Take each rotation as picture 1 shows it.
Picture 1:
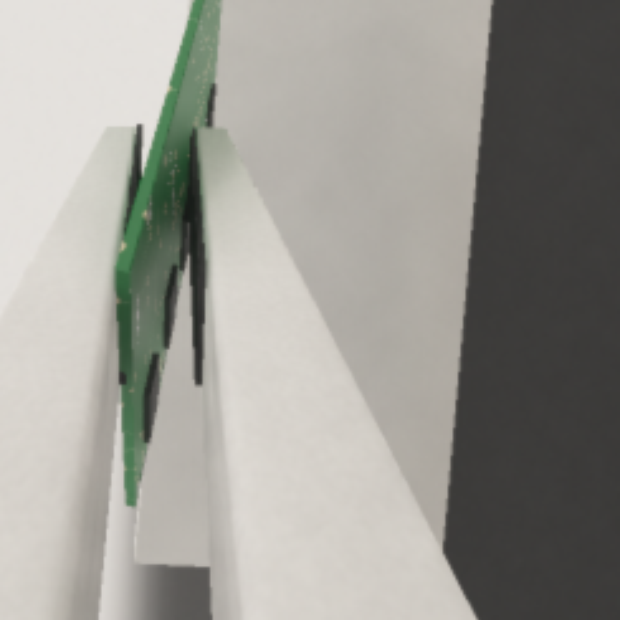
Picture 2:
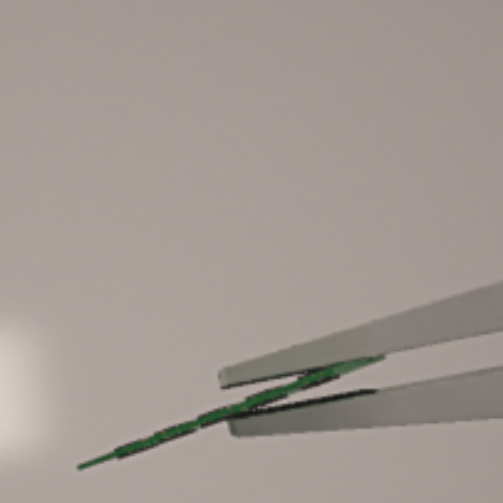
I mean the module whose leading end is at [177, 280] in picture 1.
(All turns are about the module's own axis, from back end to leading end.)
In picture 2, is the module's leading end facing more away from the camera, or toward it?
Toward

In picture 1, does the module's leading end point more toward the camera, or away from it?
Away

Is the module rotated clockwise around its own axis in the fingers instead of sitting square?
Yes

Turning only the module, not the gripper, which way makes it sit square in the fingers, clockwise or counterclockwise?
Counterclockwise
